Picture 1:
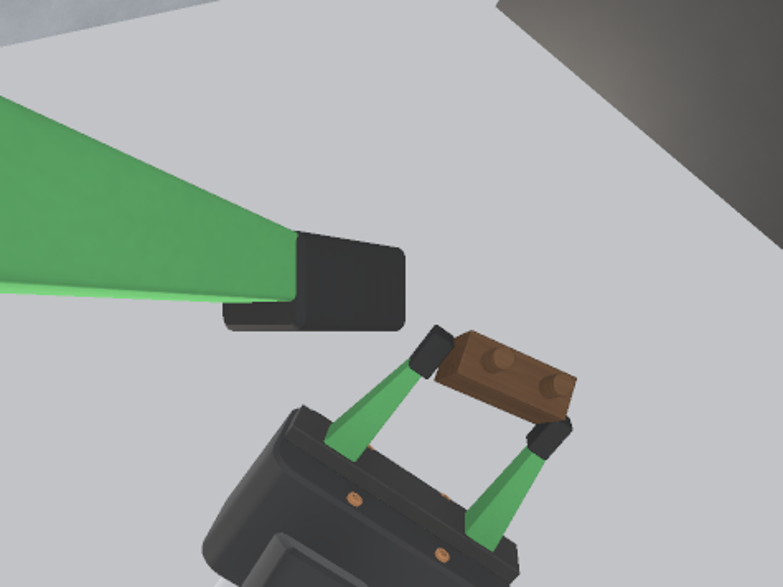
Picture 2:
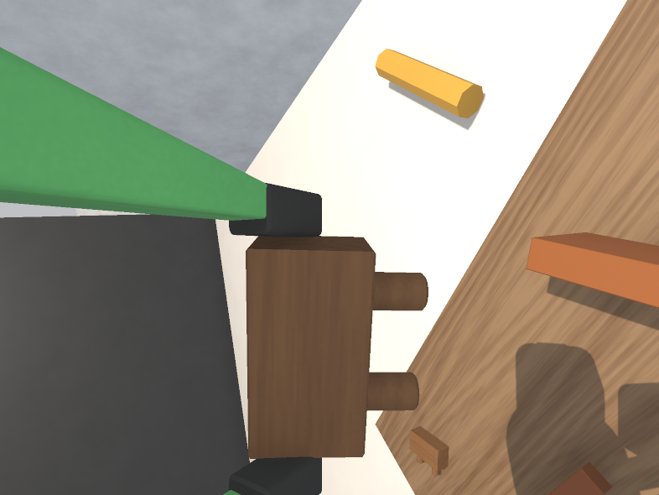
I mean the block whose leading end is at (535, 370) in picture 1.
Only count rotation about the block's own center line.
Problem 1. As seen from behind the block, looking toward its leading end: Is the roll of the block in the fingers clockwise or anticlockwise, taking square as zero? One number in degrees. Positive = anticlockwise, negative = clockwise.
-12

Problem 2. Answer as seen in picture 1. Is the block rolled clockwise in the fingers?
No

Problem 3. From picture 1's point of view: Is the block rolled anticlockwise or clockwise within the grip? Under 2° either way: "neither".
Anticlockwise

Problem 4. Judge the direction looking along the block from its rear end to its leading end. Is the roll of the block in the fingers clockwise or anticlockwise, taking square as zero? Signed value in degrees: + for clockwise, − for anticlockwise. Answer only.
12
